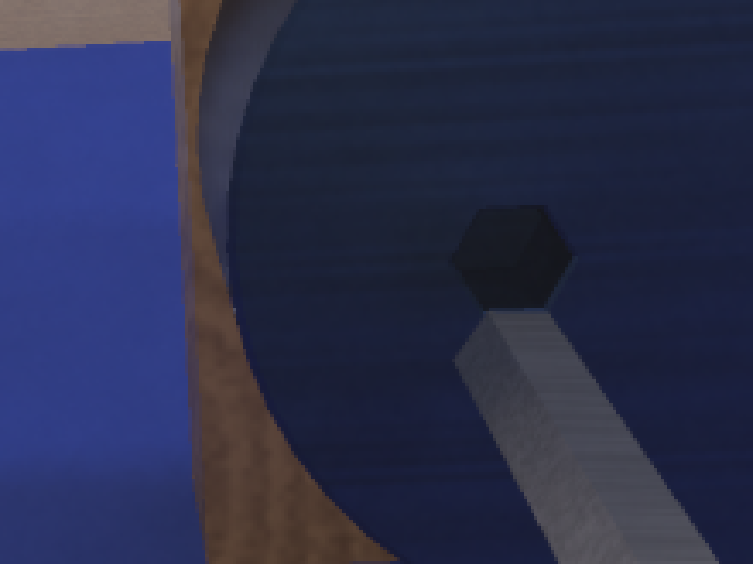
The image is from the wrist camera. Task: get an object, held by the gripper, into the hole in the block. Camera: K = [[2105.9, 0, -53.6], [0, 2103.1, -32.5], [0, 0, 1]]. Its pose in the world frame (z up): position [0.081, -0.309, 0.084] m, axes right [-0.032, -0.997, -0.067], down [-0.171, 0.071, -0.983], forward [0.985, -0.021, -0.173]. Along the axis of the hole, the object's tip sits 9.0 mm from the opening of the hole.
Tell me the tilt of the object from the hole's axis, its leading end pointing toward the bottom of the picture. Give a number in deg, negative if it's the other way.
-1
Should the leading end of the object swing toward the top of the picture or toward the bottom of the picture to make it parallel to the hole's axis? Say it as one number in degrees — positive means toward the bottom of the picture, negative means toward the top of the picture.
1
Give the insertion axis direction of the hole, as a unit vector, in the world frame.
[1.00, -0.07, 0.00]
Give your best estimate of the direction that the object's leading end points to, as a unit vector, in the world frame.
[1.00, -0.07, 0.02]
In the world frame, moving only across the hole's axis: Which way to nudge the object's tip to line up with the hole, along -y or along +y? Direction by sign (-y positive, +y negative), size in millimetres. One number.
2.1
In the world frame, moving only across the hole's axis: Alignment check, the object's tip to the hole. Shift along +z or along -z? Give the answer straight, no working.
+z
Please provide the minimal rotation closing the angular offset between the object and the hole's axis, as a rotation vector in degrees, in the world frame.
[0, 1, 0]
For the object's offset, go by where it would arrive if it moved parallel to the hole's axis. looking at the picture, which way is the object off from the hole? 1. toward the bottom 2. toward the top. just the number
1
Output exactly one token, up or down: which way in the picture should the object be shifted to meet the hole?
up
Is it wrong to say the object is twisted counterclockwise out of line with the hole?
Yes
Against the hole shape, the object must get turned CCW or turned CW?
CCW
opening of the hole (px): x=513, y=260
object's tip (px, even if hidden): x=513, y=359
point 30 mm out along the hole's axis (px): x=634, y=428
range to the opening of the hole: 15.4 cm
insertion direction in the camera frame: [0.04, -0.18, 0.98]
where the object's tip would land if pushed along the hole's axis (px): x=484, y=313
